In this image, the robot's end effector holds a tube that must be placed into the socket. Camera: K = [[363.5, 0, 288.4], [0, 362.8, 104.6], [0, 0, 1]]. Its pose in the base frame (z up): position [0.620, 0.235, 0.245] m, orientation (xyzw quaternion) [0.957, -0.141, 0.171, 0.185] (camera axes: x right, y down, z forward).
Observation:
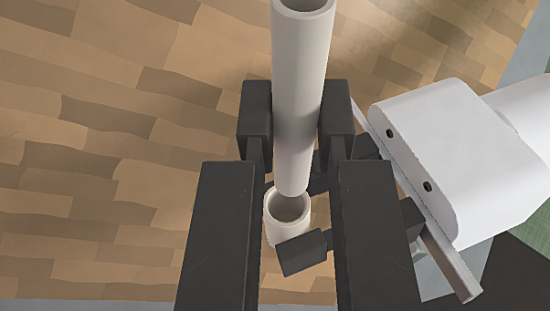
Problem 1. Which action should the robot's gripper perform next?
Swing the tube's tail end 2 degrees left and 6 degrees away from the camera, pivoting on its tip. Move the tube 2.7 mm left and 5.4 mm toward the camera. Then push it straight in.

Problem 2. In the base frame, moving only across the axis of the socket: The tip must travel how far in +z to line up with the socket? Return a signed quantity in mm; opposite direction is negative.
3.5

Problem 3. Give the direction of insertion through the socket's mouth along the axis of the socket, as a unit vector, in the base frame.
[0.00, -0.90, -0.44]

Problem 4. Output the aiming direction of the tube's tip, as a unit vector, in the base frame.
[0.00, -0.85, -0.53]

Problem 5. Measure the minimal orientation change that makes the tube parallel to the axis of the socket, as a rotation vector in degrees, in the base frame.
[-6, 0, 0]

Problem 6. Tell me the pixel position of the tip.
(291, 180)

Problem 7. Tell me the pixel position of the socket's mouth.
(286, 203)

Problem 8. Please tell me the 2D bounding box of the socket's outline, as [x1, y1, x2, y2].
[267, 186, 305, 221]

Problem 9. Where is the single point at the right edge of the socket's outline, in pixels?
(305, 202)

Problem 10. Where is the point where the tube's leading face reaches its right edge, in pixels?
(308, 180)

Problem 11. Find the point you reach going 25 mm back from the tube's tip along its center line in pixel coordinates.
(292, 154)

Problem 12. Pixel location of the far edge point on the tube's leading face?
(290, 165)

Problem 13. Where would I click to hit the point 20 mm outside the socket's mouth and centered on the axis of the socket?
(285, 181)

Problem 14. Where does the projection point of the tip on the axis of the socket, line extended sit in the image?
(285, 191)

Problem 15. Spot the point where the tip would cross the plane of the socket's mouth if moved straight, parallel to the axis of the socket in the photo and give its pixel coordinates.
(291, 192)

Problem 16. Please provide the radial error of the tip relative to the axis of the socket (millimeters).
6.1
